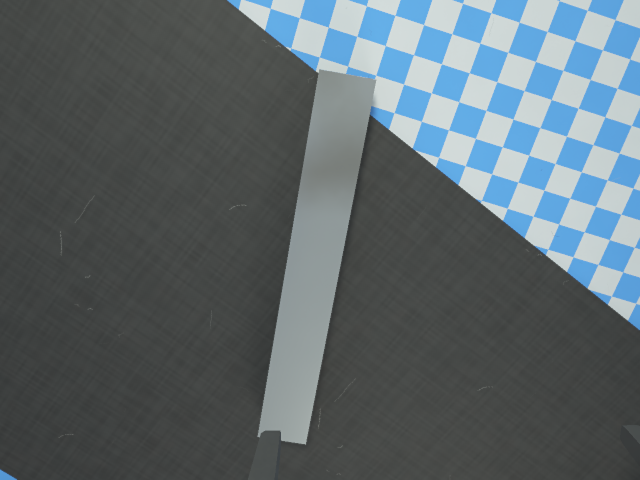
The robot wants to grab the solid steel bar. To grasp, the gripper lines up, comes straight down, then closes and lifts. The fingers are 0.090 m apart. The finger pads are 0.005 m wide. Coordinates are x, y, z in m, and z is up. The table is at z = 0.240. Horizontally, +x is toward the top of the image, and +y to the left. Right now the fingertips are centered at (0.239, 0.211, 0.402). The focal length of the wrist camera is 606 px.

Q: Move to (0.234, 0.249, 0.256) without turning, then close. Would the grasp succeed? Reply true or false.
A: true

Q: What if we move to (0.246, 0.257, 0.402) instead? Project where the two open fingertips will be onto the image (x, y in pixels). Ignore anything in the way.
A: (103, 414) and (445, 409)
